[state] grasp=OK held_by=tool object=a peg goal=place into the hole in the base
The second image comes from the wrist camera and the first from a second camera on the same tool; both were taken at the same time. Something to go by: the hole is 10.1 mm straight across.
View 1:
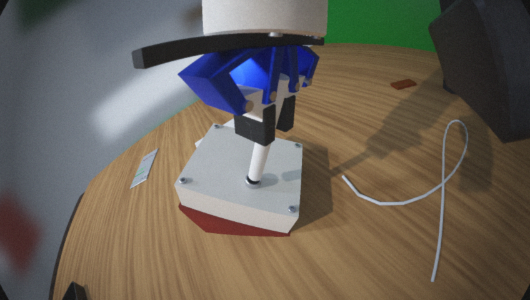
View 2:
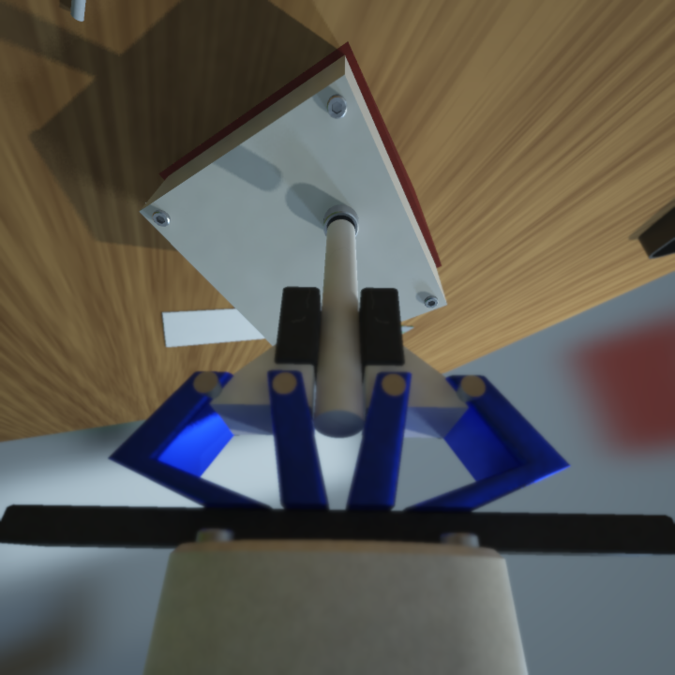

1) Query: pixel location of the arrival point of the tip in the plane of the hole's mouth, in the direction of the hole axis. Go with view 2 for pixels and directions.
(341, 226)
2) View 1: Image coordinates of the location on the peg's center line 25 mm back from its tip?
(260, 151)
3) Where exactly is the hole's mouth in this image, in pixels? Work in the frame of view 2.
(340, 228)
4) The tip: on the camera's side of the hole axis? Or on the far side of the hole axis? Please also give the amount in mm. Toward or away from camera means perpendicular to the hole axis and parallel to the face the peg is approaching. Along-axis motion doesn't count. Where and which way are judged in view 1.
0.5 mm to the camera's side
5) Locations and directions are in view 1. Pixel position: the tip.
(255, 175)
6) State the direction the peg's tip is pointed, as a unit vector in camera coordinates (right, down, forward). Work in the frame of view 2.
[0.01, -0.69, 0.72]
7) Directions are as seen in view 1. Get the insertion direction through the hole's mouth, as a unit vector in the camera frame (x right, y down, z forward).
[-0.16, 0.72, 0.67]
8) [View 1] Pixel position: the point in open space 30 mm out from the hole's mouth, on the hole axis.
(259, 149)
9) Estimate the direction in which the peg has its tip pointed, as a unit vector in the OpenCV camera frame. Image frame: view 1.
[-0.19, 0.70, 0.69]
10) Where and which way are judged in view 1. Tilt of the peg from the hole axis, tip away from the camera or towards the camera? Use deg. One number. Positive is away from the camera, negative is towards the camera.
1
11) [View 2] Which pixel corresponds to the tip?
(341, 232)
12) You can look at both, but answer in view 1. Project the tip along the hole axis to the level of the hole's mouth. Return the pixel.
(254, 179)
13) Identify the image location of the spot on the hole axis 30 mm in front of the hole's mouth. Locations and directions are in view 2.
(340, 280)
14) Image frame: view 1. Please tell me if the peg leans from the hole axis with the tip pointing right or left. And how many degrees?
2 degrees left
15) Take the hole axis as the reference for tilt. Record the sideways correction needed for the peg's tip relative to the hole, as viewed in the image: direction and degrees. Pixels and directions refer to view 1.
Right, 2°
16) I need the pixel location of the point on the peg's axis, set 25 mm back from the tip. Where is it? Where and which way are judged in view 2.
(340, 274)
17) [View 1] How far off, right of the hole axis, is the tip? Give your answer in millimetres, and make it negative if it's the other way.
0.6
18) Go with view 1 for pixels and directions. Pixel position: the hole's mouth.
(253, 178)
